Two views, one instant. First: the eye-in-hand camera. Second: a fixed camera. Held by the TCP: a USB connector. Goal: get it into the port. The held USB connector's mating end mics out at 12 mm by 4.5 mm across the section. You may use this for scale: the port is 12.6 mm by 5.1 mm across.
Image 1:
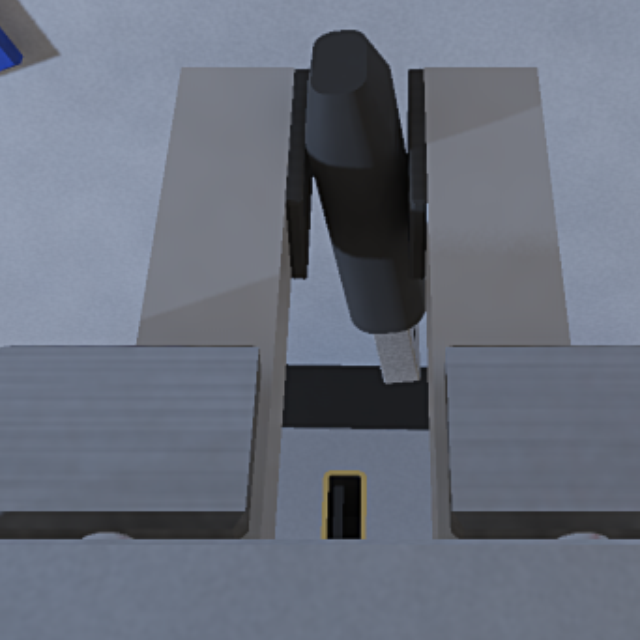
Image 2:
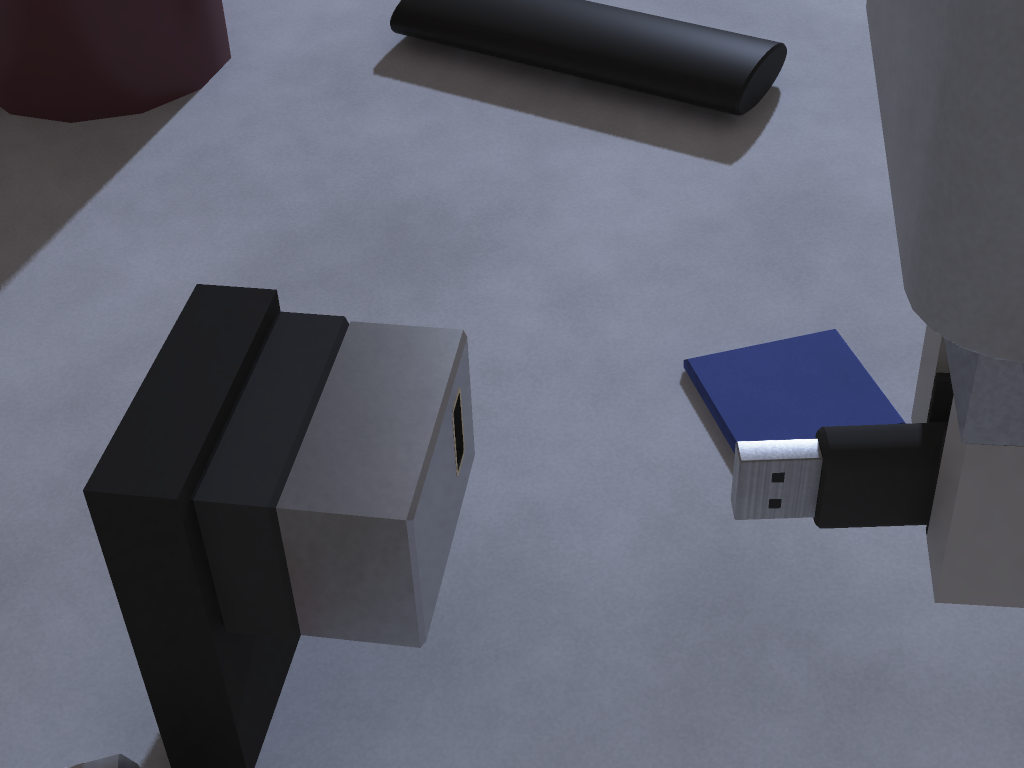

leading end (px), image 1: [402, 344]
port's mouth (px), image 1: [344, 511]
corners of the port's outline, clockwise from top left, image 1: [328, 474], [361, 475], [360, 549], [325, 549]
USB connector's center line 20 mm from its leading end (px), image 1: [378, 239]
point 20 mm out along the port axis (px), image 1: [345, 434]
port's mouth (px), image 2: [458, 432]
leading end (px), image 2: [734, 481]
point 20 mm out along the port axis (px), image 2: [587, 443]
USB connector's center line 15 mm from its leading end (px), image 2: [837, 477]
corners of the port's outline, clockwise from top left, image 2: [459, 391], [463, 451], [457, 473], [453, 412]
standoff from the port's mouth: 42.5 mm
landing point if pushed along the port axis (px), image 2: [449, 456]
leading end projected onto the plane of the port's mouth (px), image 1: [391, 521]
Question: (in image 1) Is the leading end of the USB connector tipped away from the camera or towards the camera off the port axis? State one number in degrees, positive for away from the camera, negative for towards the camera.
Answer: 1
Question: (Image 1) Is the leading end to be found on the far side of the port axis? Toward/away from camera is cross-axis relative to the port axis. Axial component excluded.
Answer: no
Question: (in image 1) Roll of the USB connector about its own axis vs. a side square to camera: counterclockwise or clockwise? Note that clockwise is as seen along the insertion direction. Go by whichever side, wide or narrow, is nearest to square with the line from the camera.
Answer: clockwise
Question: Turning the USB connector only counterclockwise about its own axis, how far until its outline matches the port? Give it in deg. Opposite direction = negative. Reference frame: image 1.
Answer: 0
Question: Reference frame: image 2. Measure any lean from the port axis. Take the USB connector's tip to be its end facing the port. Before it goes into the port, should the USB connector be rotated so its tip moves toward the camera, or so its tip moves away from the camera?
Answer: It should be rotated so its tip moves away from the camera.
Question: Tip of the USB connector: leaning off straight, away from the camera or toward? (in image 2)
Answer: Toward
